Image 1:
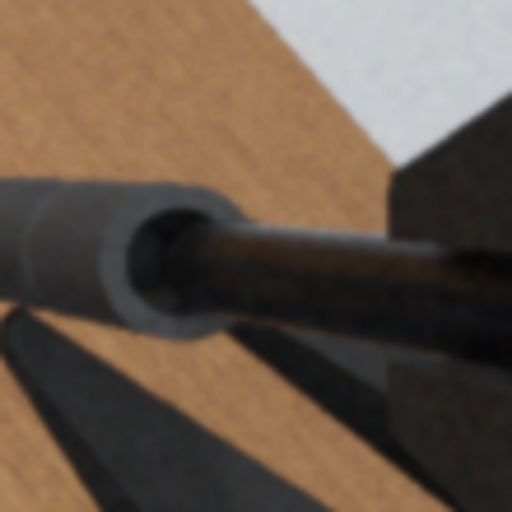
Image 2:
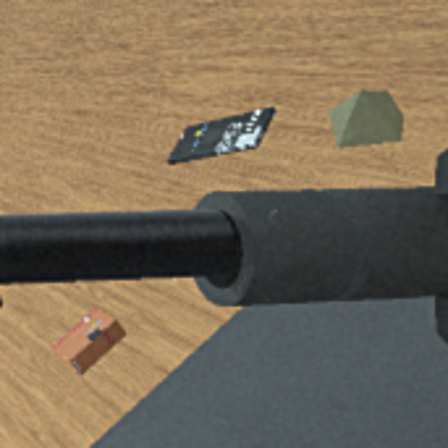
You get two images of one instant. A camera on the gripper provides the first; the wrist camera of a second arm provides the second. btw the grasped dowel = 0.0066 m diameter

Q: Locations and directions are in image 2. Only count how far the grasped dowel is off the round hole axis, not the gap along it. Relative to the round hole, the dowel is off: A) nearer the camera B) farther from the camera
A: A
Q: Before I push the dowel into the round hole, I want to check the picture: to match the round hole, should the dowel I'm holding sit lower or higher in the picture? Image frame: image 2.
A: lower
